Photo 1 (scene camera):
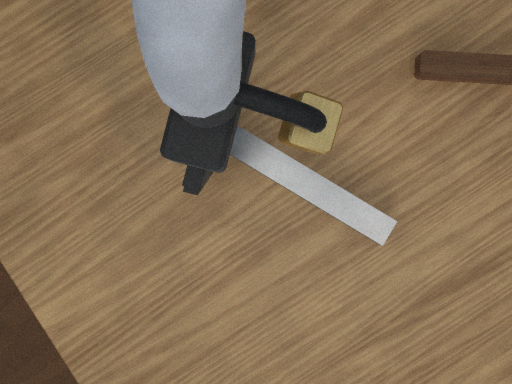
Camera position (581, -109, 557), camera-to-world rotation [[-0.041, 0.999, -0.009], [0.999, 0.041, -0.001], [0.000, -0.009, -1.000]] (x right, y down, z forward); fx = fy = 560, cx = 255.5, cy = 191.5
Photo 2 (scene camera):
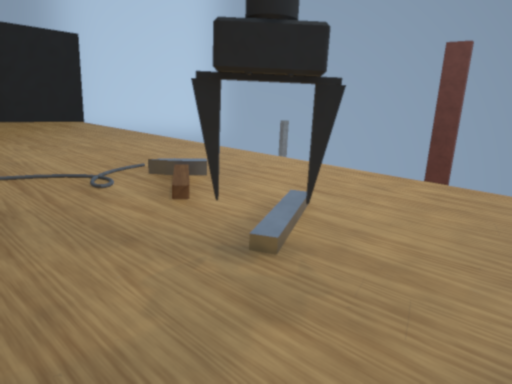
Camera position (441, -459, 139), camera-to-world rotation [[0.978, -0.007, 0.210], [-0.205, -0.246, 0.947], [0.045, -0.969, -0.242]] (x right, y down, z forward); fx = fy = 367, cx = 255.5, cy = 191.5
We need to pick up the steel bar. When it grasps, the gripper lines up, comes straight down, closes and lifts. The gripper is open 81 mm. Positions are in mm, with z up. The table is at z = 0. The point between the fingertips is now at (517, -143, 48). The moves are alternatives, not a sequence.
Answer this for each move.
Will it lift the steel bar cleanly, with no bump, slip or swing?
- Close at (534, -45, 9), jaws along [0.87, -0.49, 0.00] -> No
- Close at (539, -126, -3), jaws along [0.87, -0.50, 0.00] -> No
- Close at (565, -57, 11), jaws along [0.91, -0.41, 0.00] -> Yes
